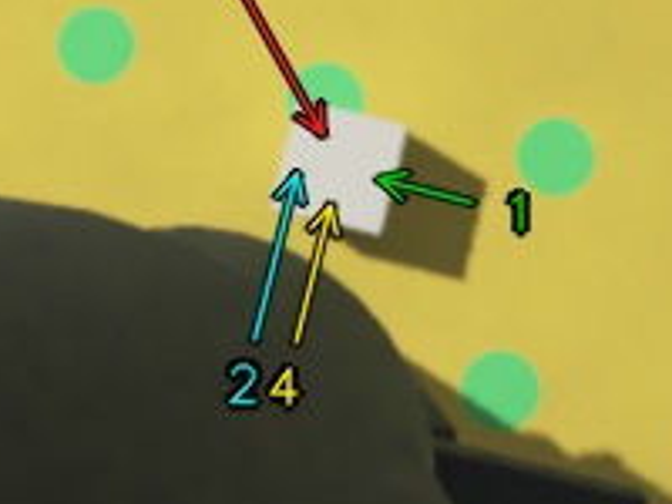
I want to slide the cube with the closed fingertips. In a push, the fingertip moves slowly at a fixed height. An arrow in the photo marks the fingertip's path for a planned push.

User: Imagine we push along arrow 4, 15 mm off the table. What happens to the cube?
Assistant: It slides along with almost no turn.
